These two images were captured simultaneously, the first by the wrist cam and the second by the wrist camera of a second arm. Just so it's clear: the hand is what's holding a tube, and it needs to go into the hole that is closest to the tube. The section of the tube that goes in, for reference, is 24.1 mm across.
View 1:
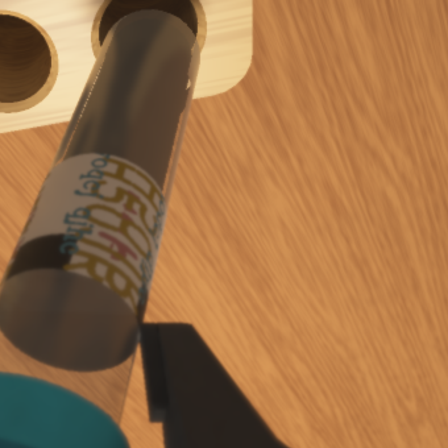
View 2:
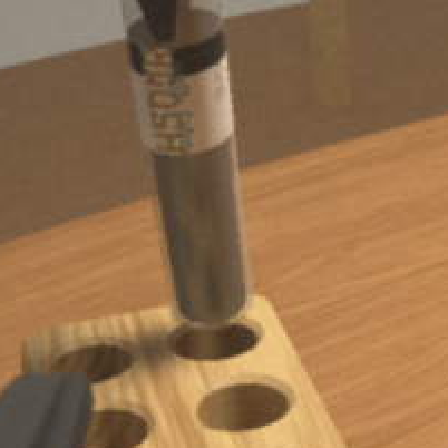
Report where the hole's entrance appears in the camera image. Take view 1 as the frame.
(148, 36)
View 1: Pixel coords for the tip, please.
(150, 57)
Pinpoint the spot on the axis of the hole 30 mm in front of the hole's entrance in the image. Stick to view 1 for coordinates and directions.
(156, 100)
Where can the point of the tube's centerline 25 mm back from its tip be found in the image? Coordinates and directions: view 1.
(133, 111)
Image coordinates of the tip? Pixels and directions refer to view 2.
(212, 305)
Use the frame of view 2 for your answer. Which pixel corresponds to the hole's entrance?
(215, 336)
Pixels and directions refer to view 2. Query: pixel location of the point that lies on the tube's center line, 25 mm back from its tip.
(202, 236)
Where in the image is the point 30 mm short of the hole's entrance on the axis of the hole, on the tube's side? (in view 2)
(204, 244)
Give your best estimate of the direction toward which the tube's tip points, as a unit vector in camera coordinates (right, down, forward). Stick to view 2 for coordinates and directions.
[0.00, 0.74, 0.67]
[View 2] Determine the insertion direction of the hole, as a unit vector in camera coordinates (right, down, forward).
[0.02, 0.87, 0.50]
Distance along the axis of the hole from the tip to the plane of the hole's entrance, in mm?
10 mm
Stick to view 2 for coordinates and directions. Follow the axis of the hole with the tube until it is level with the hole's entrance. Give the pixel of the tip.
(216, 336)
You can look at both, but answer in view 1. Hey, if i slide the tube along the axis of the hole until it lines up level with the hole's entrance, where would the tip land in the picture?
(148, 36)
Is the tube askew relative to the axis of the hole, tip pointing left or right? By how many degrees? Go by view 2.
1.6° right
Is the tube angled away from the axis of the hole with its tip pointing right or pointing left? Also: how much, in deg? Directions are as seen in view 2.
1.6° right
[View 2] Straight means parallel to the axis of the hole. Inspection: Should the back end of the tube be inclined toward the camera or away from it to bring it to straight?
The back end should be inclined 12.2° away from the camera.
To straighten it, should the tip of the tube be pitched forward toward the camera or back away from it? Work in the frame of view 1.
The tip should be pitched forward toward the camera.
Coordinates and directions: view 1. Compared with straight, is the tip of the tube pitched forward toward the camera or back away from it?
The tip is pitched back away from the camera.
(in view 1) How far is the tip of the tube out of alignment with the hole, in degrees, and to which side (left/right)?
12.0 degrees, right
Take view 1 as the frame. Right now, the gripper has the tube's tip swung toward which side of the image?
Right
